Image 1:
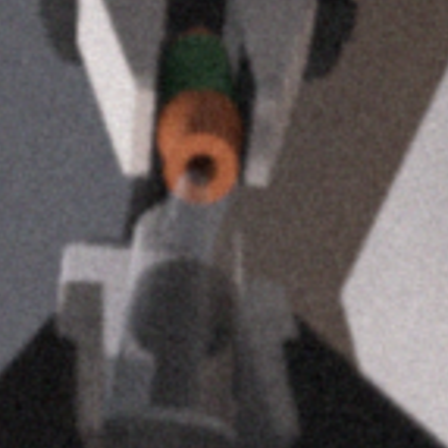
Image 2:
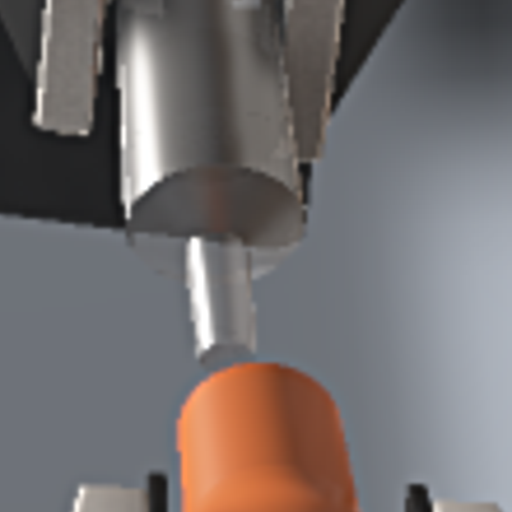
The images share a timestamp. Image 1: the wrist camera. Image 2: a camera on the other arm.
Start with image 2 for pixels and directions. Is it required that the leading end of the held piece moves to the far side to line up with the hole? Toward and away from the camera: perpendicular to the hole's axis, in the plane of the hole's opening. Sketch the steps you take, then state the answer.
Image 2: tip at (227, 358), hole at (260, 432)
Image 1: tip at (193, 182), hole at (201, 169)
Let g be the gap along the axis, d the offset away from image 2's camera, and s the offset to the right in image 2
s ≈ -1.8 mm
In image 2 it looks 5.7 mm out along the axis: 0.59 g - 0.8 d - 0.01 s = 5.7
In image 1 it looks 1.8 mm out along the axis: 0.32 g - 0.9 d + 0.28 s = 1.8
Solving: g = 11.9 mm, d = 1.7 mm
Final answer: no
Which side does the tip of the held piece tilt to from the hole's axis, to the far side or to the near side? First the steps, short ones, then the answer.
Tip at (227, 358)
30 mm back along its center line: (202, 87)
If it were straight, that would be at (205, 171)
The difference has a component of 91.7 px to the near side
At about 9.66 px/mm, that's 91.7 / 9.66 = 9.5 mm
Its tail end leans asin(9.5 / 30) = 18° that way, so its tip points to the far side
Final answer: far side
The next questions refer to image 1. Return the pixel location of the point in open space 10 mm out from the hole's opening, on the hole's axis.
(201, 190)
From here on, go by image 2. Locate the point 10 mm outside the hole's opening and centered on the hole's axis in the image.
(249, 352)
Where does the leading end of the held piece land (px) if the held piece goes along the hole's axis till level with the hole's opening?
(238, 453)
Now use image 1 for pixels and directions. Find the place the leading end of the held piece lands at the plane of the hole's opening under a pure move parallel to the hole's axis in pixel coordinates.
(193, 158)
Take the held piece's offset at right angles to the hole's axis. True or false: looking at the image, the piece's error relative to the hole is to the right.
False
